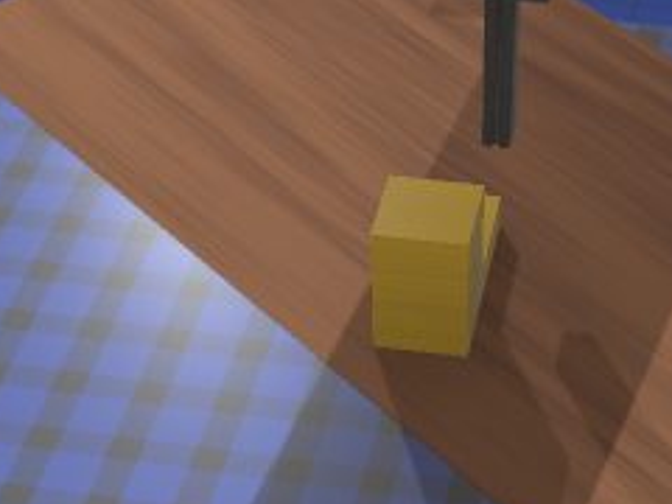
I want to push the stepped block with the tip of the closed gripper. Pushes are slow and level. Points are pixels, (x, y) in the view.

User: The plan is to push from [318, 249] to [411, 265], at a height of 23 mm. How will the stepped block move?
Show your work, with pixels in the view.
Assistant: In the view, it goes mostly right.
The center of mass is at [433, 259]. Projected to the push's height, it's at [433, 249].
The push's line passes below the center of mass.
Pushing right, below the center of mass, turns it counterclockwise.
Answer: It slides, and turns counterclockwise by about 10° (seen from above).
